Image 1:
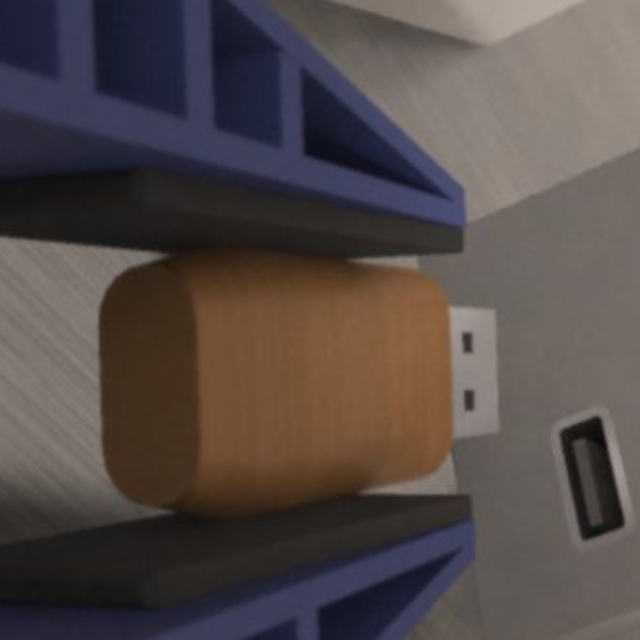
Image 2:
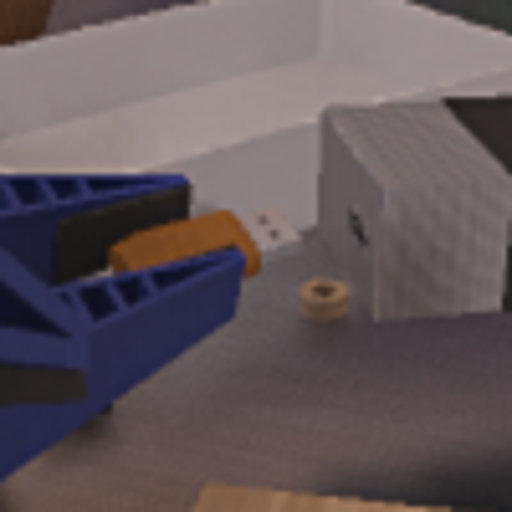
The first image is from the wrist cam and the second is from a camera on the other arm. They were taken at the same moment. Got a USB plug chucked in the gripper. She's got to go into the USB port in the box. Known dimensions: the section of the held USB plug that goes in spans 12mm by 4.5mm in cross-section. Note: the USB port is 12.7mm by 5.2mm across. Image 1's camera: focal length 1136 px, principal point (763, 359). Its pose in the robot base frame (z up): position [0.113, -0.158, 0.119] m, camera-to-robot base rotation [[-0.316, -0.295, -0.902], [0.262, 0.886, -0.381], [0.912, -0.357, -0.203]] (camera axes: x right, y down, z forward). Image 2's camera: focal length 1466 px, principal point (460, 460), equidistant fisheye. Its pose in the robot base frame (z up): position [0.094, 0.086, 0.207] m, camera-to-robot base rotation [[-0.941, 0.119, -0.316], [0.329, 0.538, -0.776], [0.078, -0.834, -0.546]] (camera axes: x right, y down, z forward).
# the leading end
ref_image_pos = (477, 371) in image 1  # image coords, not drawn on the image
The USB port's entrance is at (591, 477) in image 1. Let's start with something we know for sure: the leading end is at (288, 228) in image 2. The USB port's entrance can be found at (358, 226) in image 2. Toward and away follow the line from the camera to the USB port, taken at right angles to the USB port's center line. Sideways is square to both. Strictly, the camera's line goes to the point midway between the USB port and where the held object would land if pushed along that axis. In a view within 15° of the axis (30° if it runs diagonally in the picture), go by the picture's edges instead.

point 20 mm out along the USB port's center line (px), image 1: (489, 431)
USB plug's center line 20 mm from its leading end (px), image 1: (352, 376)
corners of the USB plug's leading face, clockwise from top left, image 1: (454, 310), (496, 308), (500, 432), (458, 432)
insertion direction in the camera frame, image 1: [0.32, 0.29, 0.90]
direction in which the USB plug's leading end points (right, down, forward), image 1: [0.26, -0.01, 0.97]
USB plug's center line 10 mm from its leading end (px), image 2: (250, 239)
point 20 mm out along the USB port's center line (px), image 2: (269, 233)
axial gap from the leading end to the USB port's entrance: 13 mm
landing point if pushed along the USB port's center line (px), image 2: (346, 223)
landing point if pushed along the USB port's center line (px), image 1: (544, 406)
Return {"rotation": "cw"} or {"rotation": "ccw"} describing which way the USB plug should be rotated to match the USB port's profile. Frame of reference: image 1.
{"rotation": "ccw"}
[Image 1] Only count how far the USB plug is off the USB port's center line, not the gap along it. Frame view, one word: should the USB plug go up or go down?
down
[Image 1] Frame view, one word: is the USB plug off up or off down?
up
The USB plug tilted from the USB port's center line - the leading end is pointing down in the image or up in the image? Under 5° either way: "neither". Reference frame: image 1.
up
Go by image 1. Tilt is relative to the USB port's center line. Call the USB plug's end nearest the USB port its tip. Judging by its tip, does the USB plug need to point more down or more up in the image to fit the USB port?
down
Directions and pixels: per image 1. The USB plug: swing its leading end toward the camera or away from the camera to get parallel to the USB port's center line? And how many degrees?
11° toward
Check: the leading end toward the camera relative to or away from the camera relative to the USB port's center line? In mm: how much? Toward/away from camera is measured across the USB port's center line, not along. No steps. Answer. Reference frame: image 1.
9 mm away
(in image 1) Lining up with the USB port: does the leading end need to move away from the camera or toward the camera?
toward
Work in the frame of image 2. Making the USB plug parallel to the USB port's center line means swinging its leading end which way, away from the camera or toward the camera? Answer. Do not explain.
toward
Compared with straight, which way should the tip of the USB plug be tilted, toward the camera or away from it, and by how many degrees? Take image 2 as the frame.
Toward the camera, 15°
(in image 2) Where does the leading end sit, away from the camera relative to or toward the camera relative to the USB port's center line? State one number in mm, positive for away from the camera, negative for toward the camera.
10
